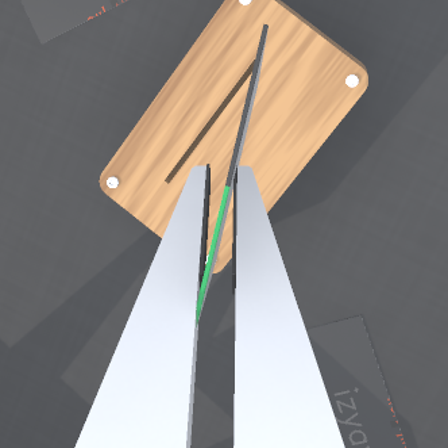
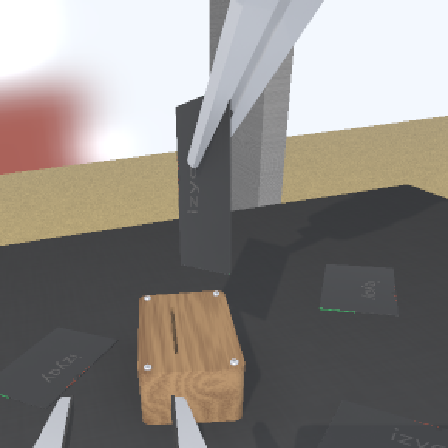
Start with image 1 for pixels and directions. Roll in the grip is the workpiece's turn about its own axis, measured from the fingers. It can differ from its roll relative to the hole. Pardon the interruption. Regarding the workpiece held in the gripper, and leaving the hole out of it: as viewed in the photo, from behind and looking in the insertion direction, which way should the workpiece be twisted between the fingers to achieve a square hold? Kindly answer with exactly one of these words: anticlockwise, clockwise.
anticlockwise
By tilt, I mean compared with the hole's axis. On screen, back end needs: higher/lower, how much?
Lower, 12°
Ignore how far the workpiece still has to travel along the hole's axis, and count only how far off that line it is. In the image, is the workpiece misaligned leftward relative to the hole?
No
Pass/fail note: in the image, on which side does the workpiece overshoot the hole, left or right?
Right
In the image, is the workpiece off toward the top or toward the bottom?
Bottom
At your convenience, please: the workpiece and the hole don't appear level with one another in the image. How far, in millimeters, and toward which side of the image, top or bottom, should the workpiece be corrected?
Toward the top, 9.1 mm
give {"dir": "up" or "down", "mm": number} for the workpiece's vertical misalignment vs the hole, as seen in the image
{"dir": "down", "mm": 9.1}
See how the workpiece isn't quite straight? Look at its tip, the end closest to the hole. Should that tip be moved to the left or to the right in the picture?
Right
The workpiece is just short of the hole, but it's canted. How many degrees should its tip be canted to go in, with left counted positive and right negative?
-9°
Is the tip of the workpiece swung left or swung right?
It's swung left.
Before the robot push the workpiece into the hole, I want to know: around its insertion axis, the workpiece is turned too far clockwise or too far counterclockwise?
Too far counterclockwise
